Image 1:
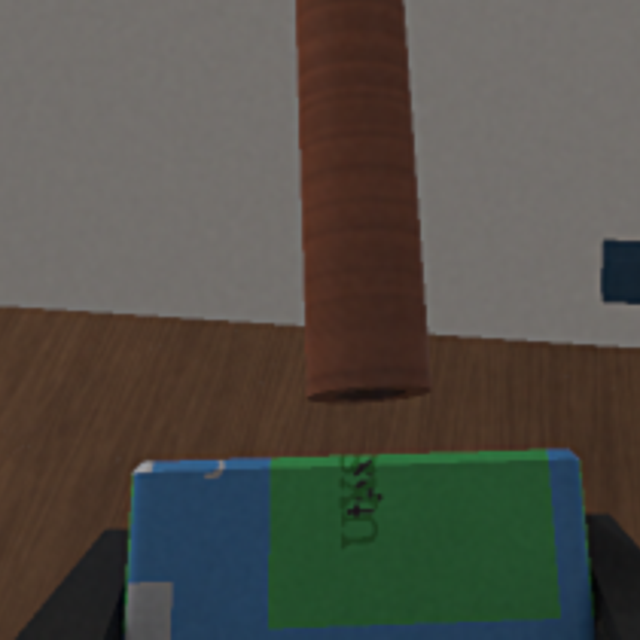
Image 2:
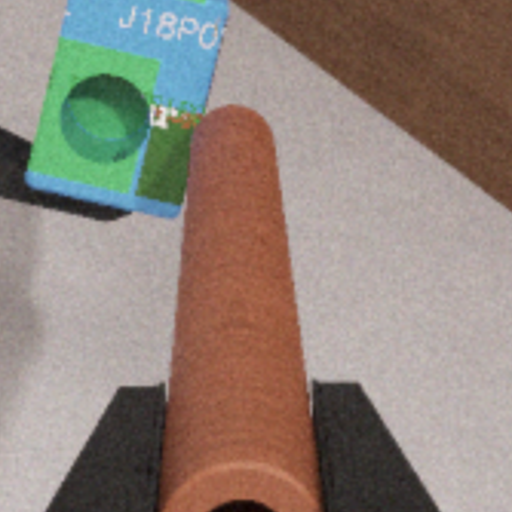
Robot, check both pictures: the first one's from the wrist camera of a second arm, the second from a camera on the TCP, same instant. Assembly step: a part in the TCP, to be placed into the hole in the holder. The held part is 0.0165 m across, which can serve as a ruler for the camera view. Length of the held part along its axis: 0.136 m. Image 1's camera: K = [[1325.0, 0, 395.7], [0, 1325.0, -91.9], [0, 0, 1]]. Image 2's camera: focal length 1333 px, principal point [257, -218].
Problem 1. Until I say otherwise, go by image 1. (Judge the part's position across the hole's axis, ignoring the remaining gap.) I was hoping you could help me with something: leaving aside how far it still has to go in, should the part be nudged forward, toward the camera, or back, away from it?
forward

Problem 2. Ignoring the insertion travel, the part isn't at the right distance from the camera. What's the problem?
It's too far from the camera.

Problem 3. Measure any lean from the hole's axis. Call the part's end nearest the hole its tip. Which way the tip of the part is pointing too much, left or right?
It points too much to the right.

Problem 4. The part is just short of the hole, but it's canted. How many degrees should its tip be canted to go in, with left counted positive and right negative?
+2°
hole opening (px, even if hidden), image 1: [407, 464]
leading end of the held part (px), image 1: [369, 394]
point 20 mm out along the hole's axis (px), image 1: [401, 280]
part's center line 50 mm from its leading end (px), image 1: [351, 39]
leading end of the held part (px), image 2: [232, 146]
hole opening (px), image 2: [105, 118]
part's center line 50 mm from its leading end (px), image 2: [234, 235]
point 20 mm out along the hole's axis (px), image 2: [95, 149]
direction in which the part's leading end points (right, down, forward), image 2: [-0.02, -0.01, 1.00]
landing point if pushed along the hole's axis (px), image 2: [232, 130]
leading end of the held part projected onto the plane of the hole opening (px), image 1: [371, 484]
